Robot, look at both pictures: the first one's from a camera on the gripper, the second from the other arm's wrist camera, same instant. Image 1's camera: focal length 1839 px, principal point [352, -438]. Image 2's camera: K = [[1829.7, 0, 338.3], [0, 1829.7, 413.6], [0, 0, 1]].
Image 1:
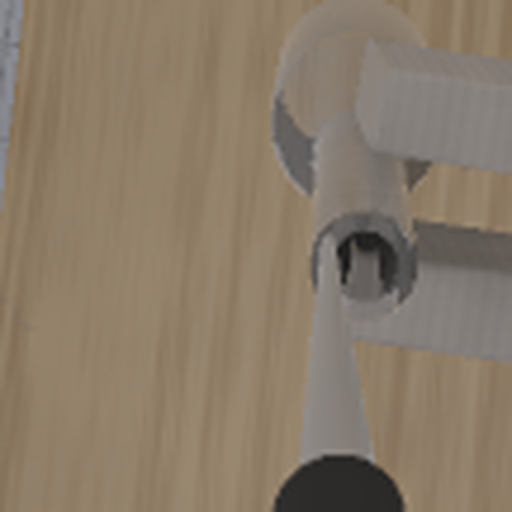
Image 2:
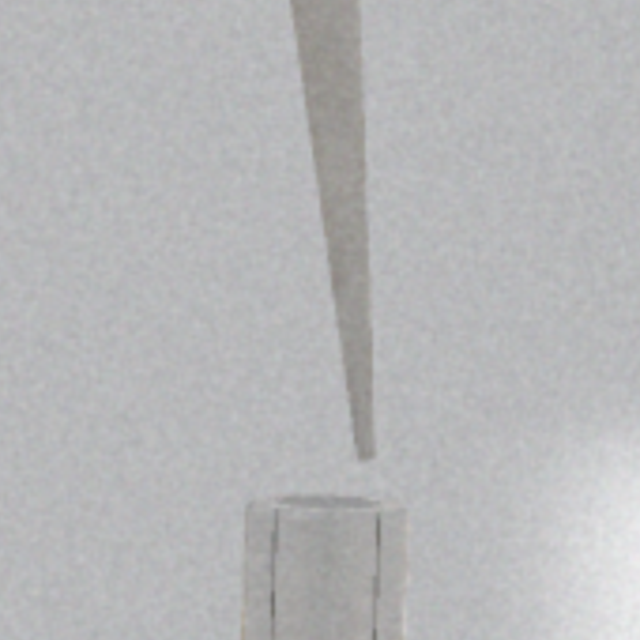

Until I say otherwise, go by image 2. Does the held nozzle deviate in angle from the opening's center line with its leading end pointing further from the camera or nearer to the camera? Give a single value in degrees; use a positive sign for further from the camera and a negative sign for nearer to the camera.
2.6

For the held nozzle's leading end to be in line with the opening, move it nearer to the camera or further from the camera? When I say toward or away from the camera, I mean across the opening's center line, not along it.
nearer

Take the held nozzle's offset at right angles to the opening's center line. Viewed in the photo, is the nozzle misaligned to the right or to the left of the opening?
Right

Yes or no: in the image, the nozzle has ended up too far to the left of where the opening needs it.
No

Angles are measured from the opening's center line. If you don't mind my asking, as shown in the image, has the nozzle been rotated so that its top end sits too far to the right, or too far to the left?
Its top end sits 7.1° too far to the left.
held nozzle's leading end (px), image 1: [328, 240]
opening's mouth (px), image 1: [364, 266]
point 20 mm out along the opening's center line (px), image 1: [367, 337]
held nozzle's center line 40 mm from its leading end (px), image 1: [337, 474]
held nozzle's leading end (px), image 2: [366, 459]
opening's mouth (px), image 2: [327, 502]
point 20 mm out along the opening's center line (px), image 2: [338, 171]
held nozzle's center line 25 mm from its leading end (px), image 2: [330, 56]
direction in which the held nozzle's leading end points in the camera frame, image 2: [0.09, 0.99, 0.12]
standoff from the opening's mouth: 2.3 mm
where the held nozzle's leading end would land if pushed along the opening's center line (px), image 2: [365, 495]
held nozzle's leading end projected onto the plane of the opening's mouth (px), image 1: [328, 233]

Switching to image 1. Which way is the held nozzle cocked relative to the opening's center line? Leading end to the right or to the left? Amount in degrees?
left, 1.2°

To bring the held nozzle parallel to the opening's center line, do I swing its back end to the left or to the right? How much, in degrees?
left, 1.2°
